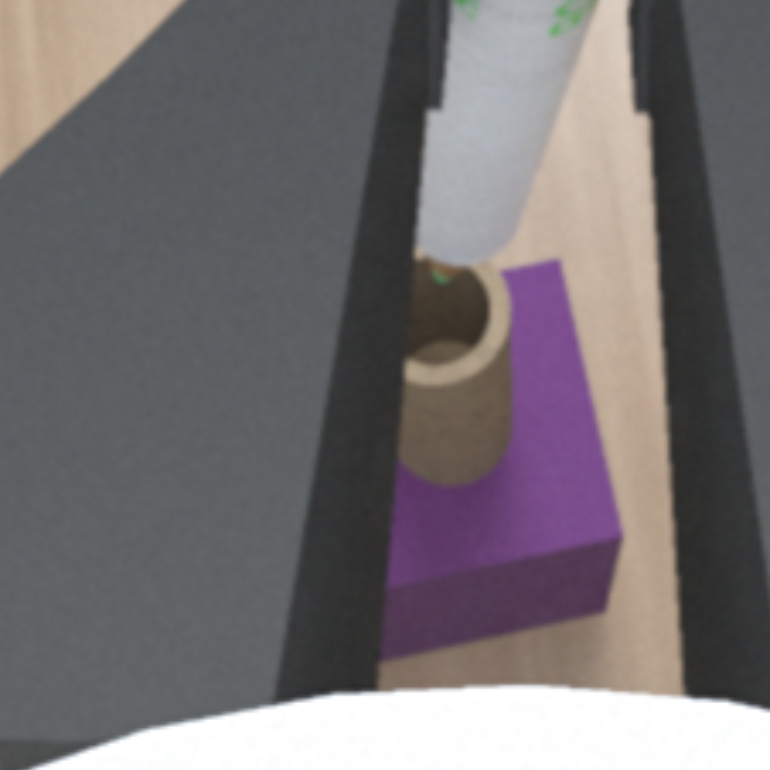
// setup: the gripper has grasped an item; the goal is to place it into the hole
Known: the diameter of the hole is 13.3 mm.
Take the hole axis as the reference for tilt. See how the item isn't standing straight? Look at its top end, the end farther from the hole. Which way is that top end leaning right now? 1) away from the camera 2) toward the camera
2
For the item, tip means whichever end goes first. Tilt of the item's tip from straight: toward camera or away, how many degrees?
Away, 2°
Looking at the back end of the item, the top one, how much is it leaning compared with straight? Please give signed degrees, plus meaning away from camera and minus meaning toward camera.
-2°
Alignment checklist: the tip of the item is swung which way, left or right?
left
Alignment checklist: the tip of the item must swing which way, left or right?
right
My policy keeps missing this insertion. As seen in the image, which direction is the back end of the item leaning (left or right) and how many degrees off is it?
Right, 6 degrees
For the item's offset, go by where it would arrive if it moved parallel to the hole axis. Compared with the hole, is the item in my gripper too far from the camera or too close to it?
It's too far from the camera.
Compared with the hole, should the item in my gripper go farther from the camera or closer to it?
It should go closer to the camera.
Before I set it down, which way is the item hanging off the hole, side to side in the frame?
Right
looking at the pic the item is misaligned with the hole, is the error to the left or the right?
to the right
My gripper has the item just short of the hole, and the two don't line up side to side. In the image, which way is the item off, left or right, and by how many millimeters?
Right, 1.3 mm
